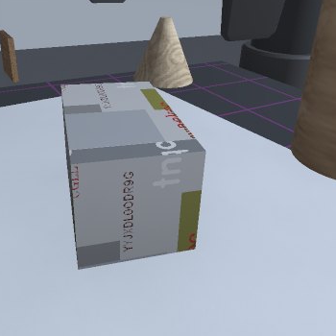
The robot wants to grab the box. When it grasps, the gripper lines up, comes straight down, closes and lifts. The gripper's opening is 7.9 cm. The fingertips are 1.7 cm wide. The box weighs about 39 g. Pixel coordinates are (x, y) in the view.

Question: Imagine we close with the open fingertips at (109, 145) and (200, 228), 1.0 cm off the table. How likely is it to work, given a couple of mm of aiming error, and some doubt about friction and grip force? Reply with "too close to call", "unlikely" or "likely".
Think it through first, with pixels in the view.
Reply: Way in: a finger hits the box at (120, 84).
Answer: unlikely
